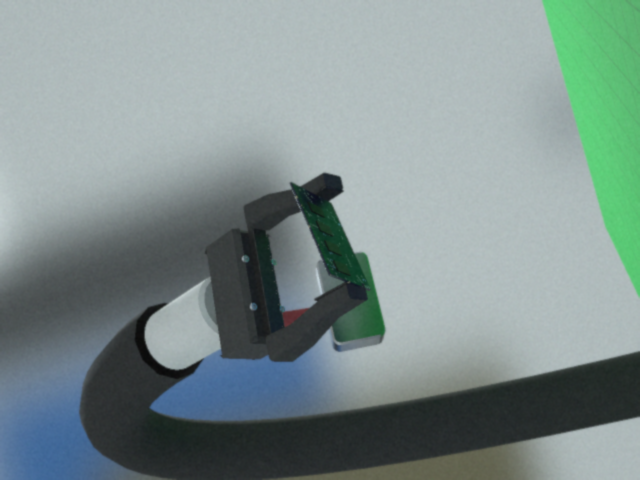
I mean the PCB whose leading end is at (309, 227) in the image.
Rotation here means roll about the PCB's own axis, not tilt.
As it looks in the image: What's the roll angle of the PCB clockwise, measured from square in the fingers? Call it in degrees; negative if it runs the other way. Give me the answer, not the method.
-12
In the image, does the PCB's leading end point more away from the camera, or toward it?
Toward
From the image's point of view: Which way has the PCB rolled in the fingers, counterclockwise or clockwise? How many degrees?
12 degrees counterclockwise
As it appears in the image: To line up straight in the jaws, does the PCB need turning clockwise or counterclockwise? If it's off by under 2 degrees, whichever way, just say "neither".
Clockwise
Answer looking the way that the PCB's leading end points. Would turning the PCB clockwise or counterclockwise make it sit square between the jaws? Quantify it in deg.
12 degrees counterclockwise
